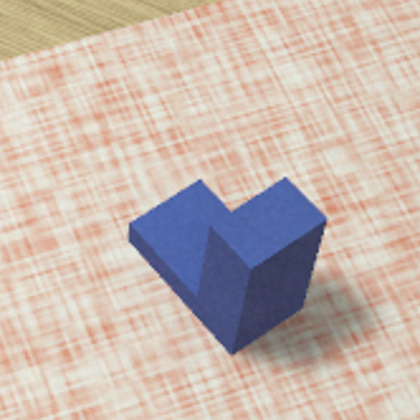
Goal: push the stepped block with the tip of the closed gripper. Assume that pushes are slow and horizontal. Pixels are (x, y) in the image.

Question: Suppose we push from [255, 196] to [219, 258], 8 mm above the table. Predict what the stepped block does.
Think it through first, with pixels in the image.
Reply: In the image, it goes mostly down.
The center of mass is at [241, 262]. Projected to the push's height, it's at [235, 286].
The push's line passes left of the center of mass.
Pushing down, left of the center of mass, turns it counterclockwise.
Answer: It slides, and turns counterclockwise by about 30° (seen from above).
